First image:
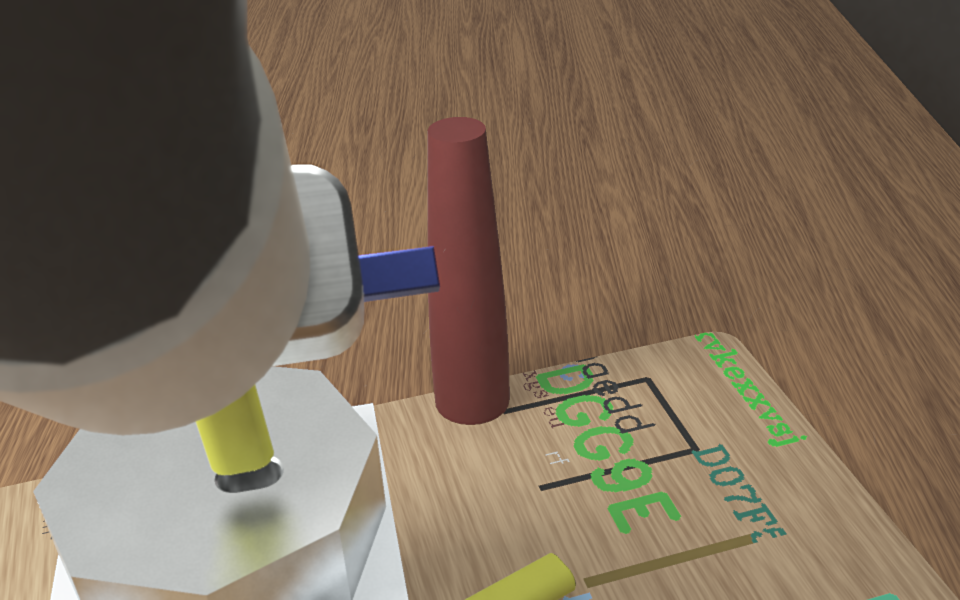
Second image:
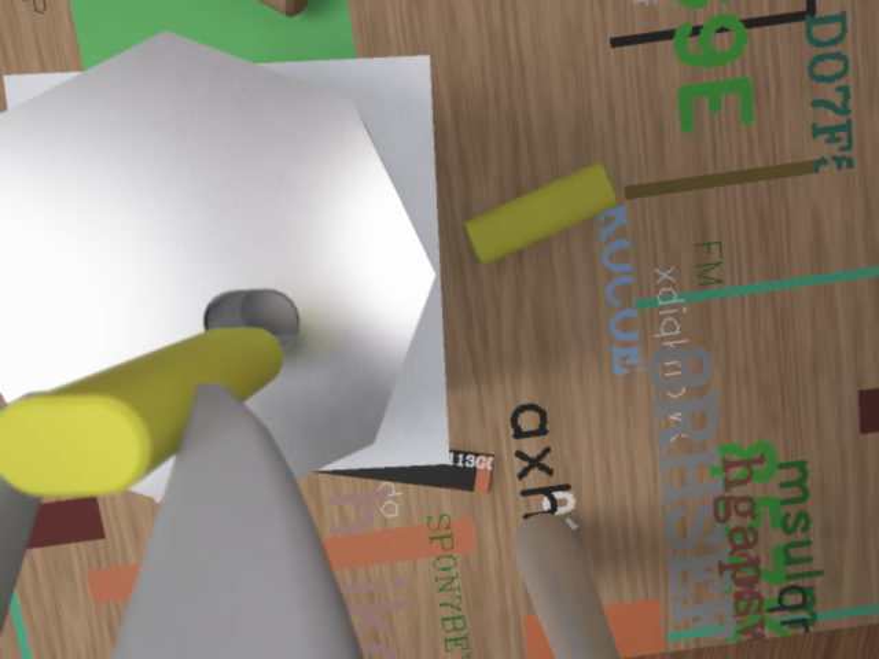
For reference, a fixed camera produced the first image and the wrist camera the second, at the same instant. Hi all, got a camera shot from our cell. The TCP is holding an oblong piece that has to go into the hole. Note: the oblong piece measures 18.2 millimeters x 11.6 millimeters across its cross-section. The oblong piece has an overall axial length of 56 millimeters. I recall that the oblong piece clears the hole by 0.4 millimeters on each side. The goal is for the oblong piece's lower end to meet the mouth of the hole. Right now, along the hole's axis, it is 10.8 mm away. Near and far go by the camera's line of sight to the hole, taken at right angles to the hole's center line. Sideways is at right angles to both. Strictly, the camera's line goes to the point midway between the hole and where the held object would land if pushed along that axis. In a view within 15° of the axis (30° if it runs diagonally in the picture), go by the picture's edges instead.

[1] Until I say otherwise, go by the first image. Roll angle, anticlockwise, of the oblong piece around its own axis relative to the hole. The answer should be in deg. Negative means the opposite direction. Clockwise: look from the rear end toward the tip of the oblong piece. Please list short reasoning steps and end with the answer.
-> Across its tip, its midline runs from (214, 465) to (271, 454)
Matched to the hole, that would run from (214, 466) to (271, 454)
So it's rolled about 1° clockwise
=> -1
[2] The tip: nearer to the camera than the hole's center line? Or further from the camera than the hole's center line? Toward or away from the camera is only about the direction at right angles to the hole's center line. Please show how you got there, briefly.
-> The first image: tip at (243, 460), hole at (249, 474)
The second image: tip at (238, 356), hole at (251, 322)
Let g be the gap along the axis, d the offset away from the first image's camera, and s the offset to the right in the first image
s ≈ -0.8 mm
In the first image it looks 4.3 mm out along the axis: 0.74 g + 0.68 d = 4.3
In the second image it looks 5.1 mm across the axis (down is positive): -0.97 d + 0.23 s = 5.1
Solving: g = 10.8 mm, d = -5.4 mm
=> Nearer
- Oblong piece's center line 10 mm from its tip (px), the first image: (235, 434)
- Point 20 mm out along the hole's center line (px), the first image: (237, 423)
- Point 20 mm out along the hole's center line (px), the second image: (221, 335)
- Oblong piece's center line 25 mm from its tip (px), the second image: (184, 385)
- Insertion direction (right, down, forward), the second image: [-0.01, -0.13, 0.99]
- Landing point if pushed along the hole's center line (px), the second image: (253, 347)
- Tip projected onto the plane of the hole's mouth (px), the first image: (249, 487)
